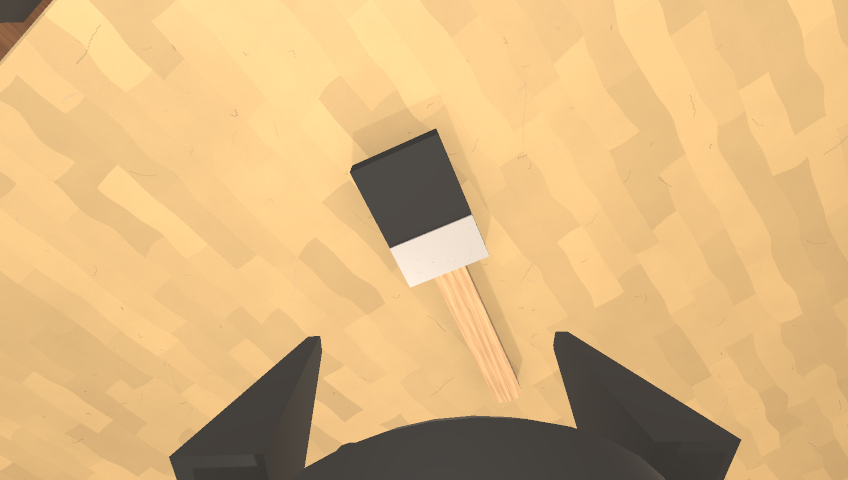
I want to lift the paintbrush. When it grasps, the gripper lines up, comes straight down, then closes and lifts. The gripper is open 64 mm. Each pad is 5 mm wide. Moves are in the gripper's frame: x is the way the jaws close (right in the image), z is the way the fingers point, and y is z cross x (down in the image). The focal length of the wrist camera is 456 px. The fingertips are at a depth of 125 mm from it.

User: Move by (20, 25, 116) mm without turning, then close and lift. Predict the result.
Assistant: A finger hits the paintbrush on the way in.

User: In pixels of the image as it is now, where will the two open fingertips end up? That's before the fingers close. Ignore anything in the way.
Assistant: (398, 238) and (518, 237)

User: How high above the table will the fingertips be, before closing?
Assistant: 9 mm
